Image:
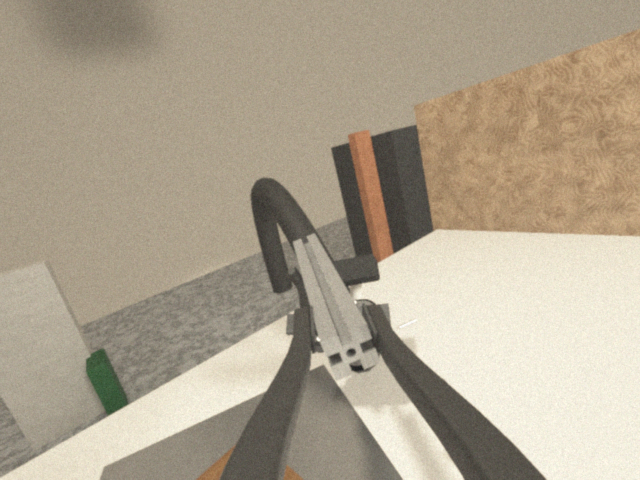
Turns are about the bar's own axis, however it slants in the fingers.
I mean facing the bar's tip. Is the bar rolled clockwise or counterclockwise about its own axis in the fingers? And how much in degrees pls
clockwise, 18.6°
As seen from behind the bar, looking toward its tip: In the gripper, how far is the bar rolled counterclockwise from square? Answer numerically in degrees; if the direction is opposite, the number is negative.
18.6
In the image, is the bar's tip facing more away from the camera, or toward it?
away
